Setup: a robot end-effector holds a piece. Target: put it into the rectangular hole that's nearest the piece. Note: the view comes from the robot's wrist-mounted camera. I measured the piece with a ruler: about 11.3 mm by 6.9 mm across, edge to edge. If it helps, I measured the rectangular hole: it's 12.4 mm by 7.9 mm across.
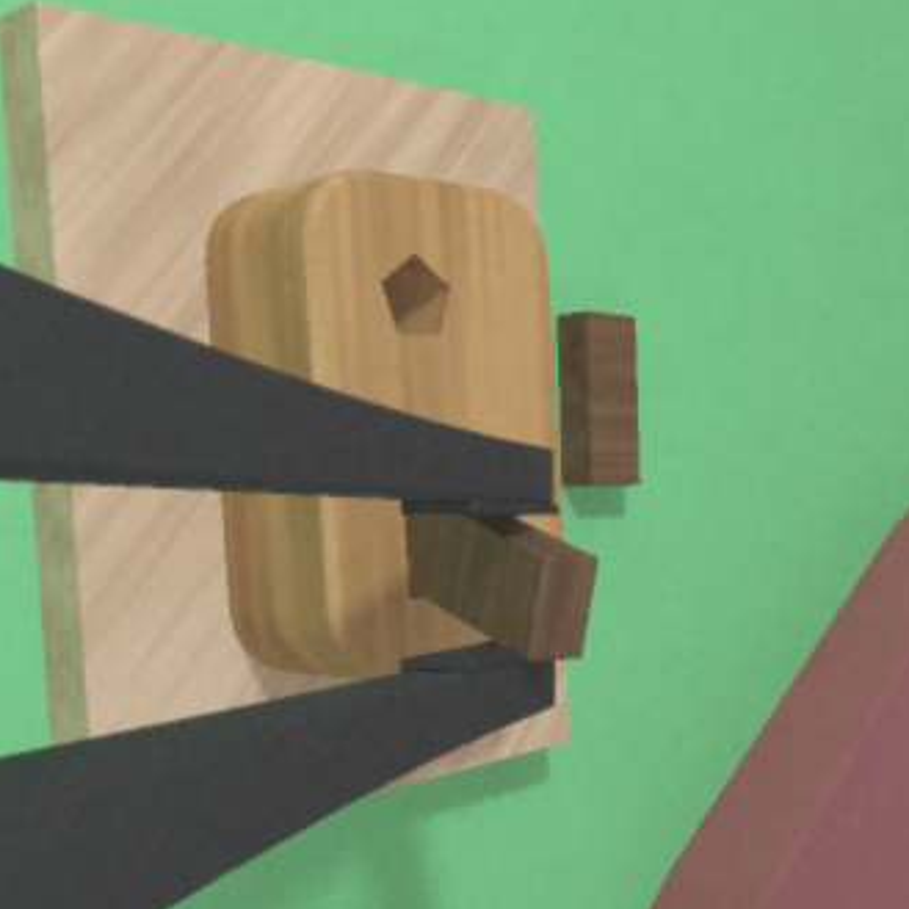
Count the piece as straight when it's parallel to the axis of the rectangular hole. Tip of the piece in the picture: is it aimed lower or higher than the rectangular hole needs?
higher
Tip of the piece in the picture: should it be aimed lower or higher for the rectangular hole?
lower
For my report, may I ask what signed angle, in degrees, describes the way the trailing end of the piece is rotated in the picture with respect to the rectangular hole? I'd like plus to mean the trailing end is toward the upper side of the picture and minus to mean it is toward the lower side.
-15°
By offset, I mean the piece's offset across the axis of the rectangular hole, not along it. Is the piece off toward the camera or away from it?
toward
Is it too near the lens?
Yes
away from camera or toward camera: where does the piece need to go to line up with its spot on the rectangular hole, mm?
away from camera, 1 mm
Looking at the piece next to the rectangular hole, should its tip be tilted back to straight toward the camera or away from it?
Its tip should be tilted back toward the camera.
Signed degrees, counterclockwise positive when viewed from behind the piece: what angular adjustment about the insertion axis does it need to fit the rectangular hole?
+4
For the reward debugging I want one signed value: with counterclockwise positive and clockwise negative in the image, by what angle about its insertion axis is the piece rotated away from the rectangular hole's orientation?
-4°
